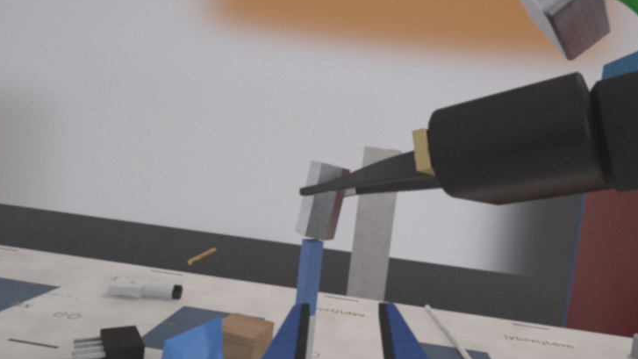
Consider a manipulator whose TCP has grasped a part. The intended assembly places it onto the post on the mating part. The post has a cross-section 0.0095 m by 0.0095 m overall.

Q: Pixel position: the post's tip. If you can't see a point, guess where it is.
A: (313, 240)
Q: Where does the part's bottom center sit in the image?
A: (314, 235)
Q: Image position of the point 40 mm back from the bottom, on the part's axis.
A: (330, 168)
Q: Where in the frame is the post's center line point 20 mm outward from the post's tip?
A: (316, 206)
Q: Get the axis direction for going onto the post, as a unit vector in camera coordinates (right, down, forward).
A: [-0.12, 0.99, 0.08]
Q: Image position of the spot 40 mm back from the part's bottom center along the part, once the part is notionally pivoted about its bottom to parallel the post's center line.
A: (322, 167)
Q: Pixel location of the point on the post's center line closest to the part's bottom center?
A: (313, 236)
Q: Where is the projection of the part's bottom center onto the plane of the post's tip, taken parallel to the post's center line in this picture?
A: (313, 239)
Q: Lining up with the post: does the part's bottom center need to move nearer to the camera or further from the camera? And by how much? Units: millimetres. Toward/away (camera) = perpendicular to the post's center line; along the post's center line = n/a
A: Hard to tell from this view: somewhere between 8.0 mm nearer and 5.0 mm further. A closer look or another angle would help.
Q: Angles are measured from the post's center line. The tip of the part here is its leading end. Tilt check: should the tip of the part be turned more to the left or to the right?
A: right
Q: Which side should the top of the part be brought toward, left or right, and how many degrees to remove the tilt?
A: Left, 7°
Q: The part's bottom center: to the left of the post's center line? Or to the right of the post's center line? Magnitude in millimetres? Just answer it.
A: Right, 0.4 mm
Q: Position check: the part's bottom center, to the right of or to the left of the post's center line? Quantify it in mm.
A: Right, 0.4 mm
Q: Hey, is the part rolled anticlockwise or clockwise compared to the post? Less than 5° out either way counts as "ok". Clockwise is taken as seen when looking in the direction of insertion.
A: ok
